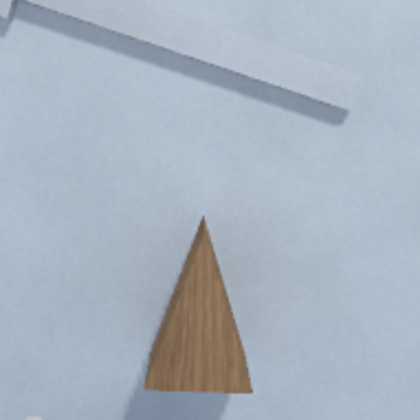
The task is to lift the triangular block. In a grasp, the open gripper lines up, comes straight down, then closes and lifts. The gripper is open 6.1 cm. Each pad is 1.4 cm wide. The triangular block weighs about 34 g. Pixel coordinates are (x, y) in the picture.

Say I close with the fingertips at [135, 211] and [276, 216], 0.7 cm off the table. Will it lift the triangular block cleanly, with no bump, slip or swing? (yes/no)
yes
